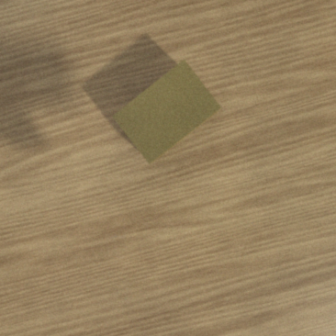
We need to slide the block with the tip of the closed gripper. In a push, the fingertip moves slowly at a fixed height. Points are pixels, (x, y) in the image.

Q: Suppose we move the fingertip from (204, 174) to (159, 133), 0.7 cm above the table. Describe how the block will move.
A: It slides, and turns clockwise by about 30° (seen from above).
